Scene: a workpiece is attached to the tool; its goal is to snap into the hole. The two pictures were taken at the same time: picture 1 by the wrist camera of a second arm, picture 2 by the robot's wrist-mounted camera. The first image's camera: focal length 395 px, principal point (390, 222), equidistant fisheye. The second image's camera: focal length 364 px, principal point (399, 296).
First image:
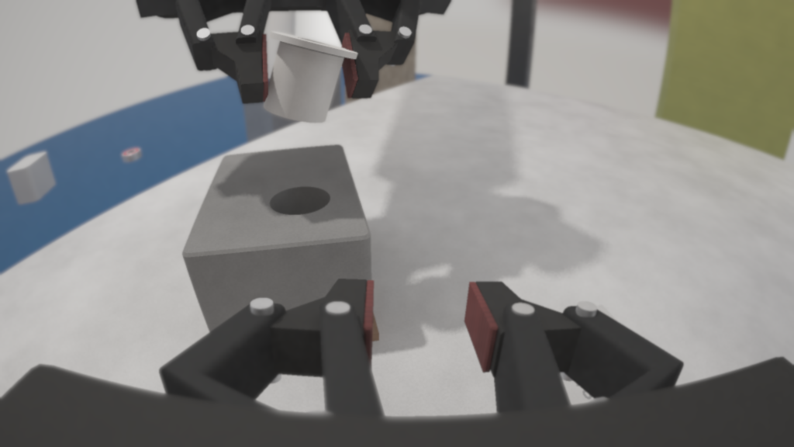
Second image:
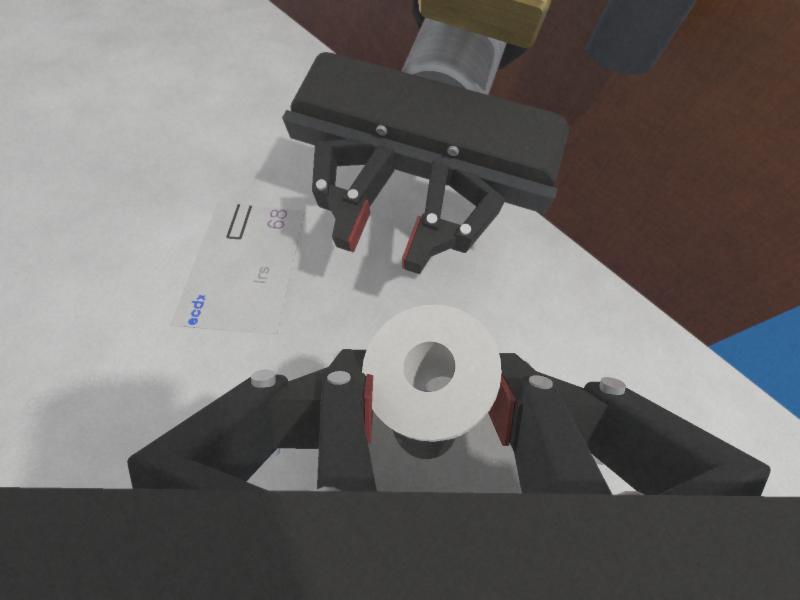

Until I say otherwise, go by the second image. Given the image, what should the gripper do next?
Tilt the workpiece's top 18 degrees to the right, pivoting on its bottom. Move the workpiece 0.9 mm to the right and 0.8 mm toward the bottom of the picture. Then guide it straight in.
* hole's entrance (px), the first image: (299, 199)
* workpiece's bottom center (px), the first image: (294, 112)
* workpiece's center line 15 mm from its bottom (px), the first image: (305, 71)
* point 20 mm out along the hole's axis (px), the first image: (295, 150)
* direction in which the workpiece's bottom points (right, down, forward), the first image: [-0.31, 0.86, 0.40]
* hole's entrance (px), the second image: (425, 423)
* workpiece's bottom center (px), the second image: (442, 396)
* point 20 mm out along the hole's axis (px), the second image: (435, 411)
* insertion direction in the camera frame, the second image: [-0.10, 0.49, 0.87]
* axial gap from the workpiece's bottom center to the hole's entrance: 34.4 mm
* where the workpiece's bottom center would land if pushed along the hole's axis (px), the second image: (422, 421)
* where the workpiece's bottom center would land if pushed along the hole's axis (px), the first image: (302, 200)
